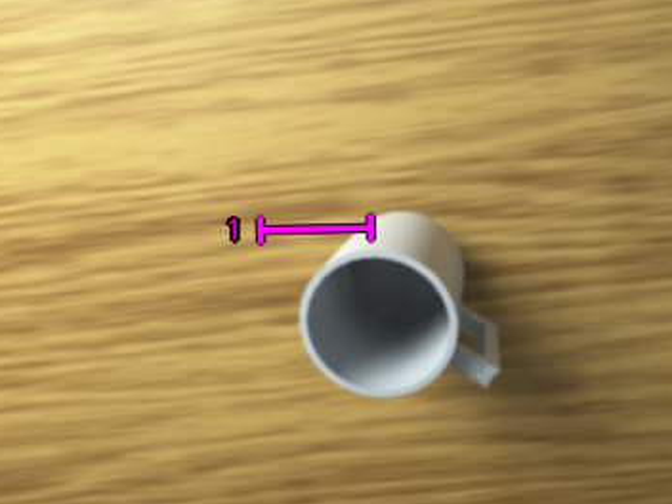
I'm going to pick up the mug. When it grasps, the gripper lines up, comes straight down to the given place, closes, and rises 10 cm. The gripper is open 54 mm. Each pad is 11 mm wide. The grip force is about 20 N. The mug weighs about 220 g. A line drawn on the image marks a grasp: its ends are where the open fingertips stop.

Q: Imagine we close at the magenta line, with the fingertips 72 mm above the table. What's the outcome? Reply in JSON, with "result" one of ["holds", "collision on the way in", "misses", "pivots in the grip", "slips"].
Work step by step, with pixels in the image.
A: Open fingertips: (260, 230) and (370, 227)
Way in: a finger hits the mug at (379, 252).
Answer: {"result": "collision on the way in"}
